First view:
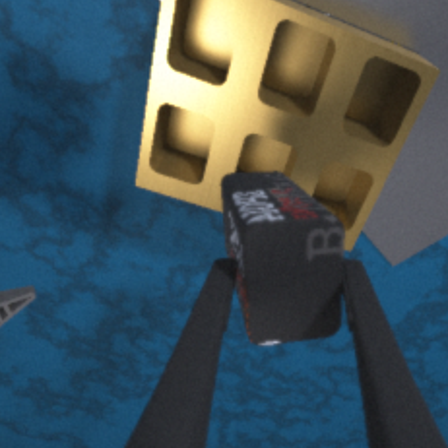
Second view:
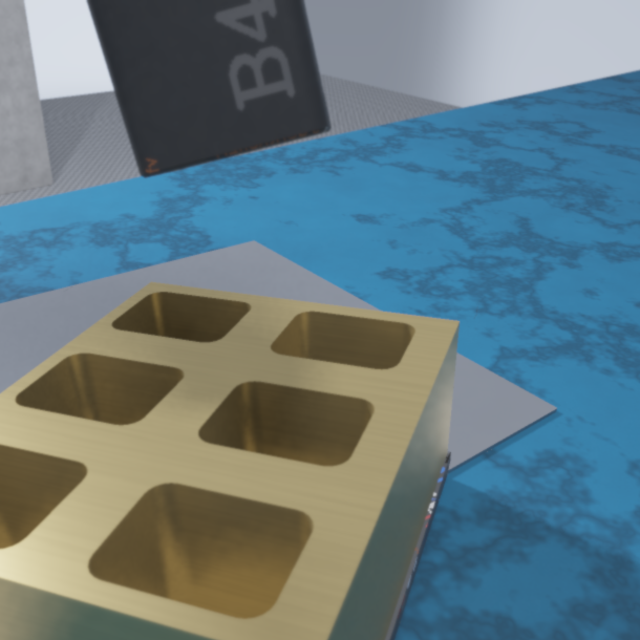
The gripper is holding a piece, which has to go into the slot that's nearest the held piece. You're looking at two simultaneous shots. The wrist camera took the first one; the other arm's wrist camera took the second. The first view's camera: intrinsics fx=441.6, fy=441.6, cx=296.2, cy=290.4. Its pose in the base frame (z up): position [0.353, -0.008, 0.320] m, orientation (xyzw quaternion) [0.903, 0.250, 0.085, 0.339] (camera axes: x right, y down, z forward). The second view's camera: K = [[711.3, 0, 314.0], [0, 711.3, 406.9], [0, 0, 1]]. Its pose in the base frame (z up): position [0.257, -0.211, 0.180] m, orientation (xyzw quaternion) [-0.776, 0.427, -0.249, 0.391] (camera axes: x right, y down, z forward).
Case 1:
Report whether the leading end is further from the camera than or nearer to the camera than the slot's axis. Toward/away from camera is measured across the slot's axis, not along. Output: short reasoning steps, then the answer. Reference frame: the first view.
The first view: leading end at [255, 215], slot at [263, 173]
The second view: leading end at [241, 153], slot at [288, 419]
Let g be the gap along the axis, d the offset away from the first view's camera, and s the offset to the right in the first view
s ≈ -1.0 mm
In the first view it looks 20.1 mm out along the axis: 0.37 g + 0.93 d = 20.1
In the second view it looks 60.0 mm out along the axis: 0.83 g - 0.13 d + 0.54 s = 60.0
Solving: g = 71.8 mm, d = -7.0 mm
Final answer: Nearer
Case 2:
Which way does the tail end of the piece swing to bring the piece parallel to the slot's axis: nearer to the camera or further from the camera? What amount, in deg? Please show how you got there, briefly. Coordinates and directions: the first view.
Leading end at [255, 215]
50 mm back along its center line: [273, 247]
If it were straight, that would be at [247, 273]
The difference has a component of 26.3 px nearer to the camera
At about 2.18 px/mm, that's 26.3 / 2.18 = 12.1 mm
Its tail end leans asin(12.1 / 50) = 14° that way, so its leading end points further from the camera
Final answer: 14° further
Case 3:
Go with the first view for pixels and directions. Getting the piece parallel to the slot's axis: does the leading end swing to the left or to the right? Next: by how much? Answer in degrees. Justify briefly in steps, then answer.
Leading end at [255, 215]
50 mm back along its center line: [273, 247]
If it were straight, that would be at [247, 273]
The difference has a component of 22.3 px to the right
At about 2.59 px/mm, that's 22.3 / 2.59 = 8.6 mm
Its tail end leans asin(8.6 / 50) = 10° that way, so its leading end points to the left
Final answer: 10° right
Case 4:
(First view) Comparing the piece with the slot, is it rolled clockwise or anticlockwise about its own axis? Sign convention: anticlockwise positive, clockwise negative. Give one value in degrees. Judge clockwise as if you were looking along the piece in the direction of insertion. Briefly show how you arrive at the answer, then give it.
Across its leading end, its midline runs from [224, 217] to [285, 213]
Matched to the slot, that would run from [225, 207] to [284, 222]
So it's rolled about 19° anticlockwise
Final answer: 19
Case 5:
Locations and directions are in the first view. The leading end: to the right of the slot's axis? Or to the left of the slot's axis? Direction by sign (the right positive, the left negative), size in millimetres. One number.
-1.0
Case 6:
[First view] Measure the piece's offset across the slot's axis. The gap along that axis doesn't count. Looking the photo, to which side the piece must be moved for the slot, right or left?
Right
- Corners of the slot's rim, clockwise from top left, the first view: [246, 130], [300, 149], [277, 211], [228, 195]
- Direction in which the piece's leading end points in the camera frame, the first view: [-0.22, -0.40, 0.89]
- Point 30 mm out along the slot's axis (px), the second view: [282, 322]
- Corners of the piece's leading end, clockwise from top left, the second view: [140, 179], [325, 131], [329, 131], [173, 171]
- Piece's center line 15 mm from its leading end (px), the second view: [223, 82]
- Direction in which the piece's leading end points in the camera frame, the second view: [0.23, 0.91, 0.34]
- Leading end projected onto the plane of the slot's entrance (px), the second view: [262, 420]
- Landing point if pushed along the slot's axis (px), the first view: [262, 162]
